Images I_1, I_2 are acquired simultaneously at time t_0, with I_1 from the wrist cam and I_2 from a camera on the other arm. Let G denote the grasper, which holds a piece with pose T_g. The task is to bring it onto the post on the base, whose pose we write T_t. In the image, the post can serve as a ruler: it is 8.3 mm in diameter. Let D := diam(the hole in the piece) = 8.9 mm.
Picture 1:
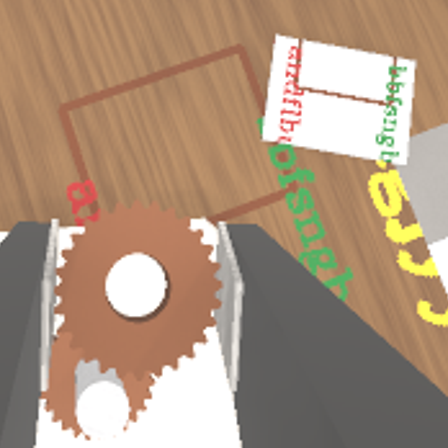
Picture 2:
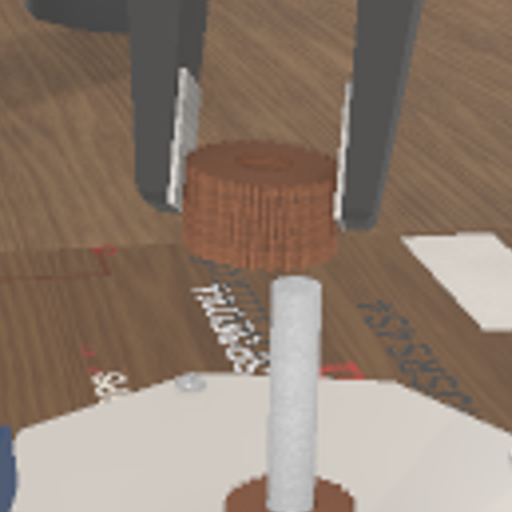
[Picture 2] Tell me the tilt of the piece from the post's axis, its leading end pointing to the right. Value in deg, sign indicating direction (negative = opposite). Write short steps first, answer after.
Leading end at (259, 243)
10 mm back along its center line: (263, 178)
If it were straight, that would be at (261, 178)
The difference has a component of 2.4 px to the right
At about 6.85 px/mm, that's 2.4 / 6.85 = 0.4 mm
Its back end leans asin(0.4 / 10) = 2° that way, so its leading end points to the left
Answer: -2
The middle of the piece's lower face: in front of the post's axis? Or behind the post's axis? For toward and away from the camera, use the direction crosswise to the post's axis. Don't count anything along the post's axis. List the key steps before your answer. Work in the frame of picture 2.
Leading end at (259, 243), post at (297, 285)
Gap along the axis ≈ 13.4 mm
Pushed straight on, it lands at (258, 327)
Its miss has a component of 42.8 px toward the viewer
Scale that way ≈ 2.32 px/mm
Offset = 42.8 / 2.32 = 18.4 mm
Answer: in front
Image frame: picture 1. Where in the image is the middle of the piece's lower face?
(135, 284)
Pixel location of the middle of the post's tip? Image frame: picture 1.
(103, 410)
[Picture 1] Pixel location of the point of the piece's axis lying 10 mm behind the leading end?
(137, 287)
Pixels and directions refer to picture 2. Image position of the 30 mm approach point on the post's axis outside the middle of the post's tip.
(302, 103)
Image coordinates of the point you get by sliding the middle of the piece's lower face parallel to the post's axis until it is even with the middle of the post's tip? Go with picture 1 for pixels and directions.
(130, 281)
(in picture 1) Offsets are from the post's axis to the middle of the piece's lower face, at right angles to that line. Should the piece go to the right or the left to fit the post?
It should go to the left.
